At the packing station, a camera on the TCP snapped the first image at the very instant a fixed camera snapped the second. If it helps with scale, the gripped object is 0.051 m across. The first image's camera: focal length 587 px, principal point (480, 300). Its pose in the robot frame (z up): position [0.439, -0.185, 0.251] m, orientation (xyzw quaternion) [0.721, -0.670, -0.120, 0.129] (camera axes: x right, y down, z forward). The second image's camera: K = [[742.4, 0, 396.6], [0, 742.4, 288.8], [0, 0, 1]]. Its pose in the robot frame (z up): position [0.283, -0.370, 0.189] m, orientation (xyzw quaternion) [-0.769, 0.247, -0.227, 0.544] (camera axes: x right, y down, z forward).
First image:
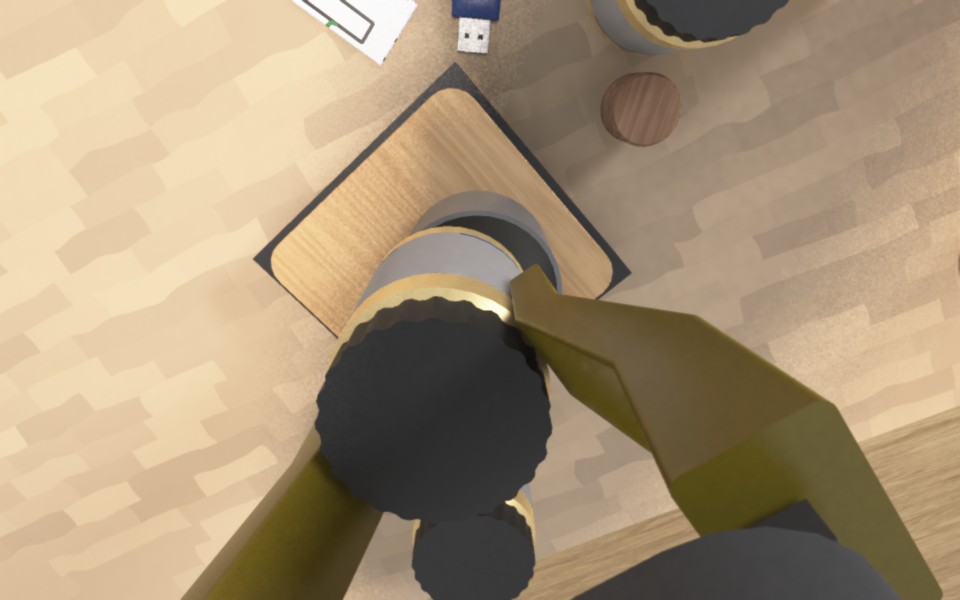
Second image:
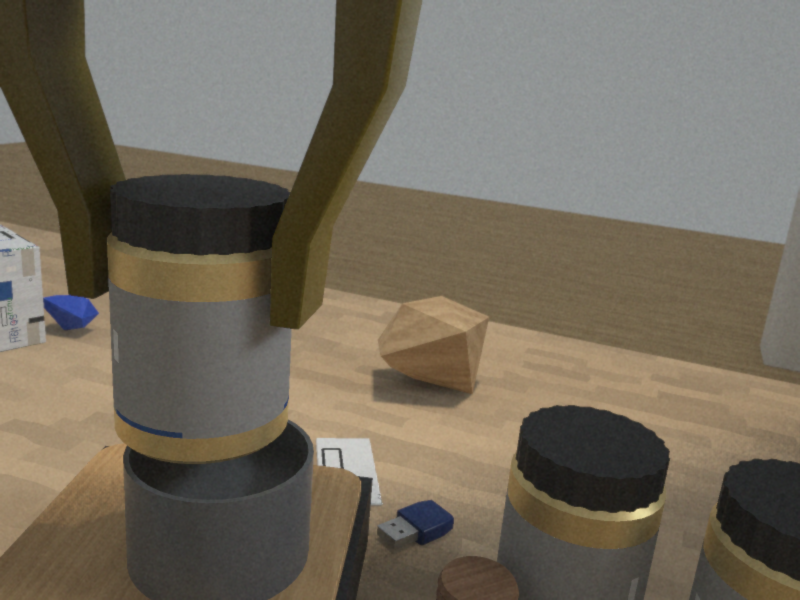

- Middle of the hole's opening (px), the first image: (477, 294)
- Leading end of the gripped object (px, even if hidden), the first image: (450, 303)
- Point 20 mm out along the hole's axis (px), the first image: (476, 317)
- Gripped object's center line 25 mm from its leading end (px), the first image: (446, 334)
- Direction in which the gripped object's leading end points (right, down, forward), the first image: [0.00, -0.35, 0.94]
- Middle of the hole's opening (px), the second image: (221, 449)
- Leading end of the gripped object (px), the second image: (203, 423)
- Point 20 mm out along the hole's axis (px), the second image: (221, 389)
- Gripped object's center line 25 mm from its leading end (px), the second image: (203, 347)
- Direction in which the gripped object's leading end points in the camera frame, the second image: [-0.08, 0.95, 0.31]
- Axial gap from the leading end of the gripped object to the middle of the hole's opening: 5 mm
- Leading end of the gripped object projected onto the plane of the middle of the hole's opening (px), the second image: (203, 438)
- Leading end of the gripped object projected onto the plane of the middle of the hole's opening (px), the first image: (451, 297)
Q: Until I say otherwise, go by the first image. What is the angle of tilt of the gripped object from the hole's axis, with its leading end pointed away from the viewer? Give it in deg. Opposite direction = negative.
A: 0
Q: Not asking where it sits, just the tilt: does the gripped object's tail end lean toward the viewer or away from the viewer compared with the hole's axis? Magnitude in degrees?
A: 0°
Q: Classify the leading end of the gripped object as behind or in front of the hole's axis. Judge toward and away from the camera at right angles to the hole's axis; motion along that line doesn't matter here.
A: Behind
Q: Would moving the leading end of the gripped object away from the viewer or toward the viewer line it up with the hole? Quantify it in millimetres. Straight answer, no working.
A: 2 mm toward
